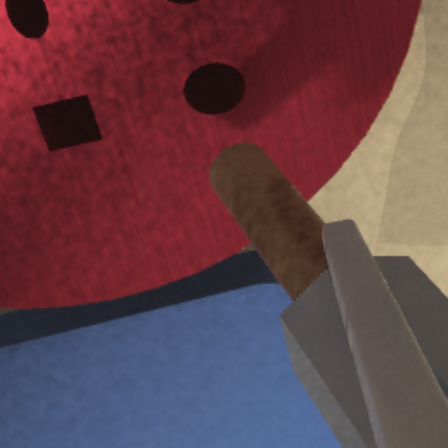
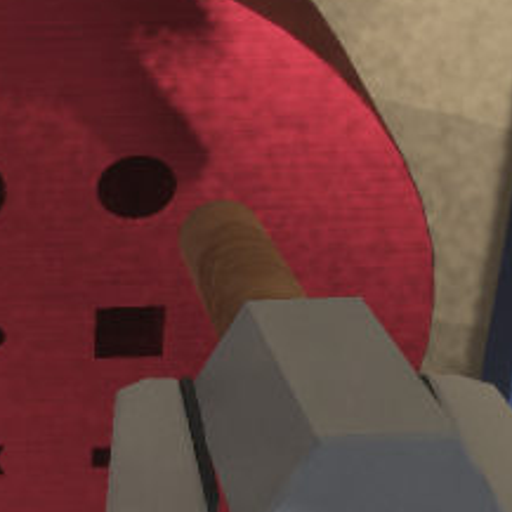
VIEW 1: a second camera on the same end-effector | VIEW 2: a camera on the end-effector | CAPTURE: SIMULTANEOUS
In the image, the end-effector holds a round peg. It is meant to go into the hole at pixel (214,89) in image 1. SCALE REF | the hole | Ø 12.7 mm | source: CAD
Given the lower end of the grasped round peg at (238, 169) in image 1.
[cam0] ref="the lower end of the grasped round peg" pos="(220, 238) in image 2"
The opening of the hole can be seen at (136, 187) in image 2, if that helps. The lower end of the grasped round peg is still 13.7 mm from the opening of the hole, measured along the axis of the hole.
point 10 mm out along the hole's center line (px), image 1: (220, 117)
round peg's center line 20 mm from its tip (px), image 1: (286, 231)
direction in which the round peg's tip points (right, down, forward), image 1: [-0.29, -0.42, 0.86]
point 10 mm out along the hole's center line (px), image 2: (145, 229)
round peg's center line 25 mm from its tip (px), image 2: (263, 319)
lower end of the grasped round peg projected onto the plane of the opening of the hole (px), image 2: (203, 181)
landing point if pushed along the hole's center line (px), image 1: (228, 128)

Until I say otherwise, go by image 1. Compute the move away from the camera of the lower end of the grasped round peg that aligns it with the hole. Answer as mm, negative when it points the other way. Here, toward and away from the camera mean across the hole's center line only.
-10.4

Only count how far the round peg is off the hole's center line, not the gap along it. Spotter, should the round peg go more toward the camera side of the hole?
Yes

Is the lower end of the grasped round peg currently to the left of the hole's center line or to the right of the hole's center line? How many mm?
1.0 mm right

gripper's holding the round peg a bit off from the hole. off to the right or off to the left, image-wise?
to the right

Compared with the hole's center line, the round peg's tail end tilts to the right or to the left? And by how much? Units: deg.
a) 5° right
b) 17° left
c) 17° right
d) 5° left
c

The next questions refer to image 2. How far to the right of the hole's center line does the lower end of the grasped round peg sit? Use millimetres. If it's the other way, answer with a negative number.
10.3

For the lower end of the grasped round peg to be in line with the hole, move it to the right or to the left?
left
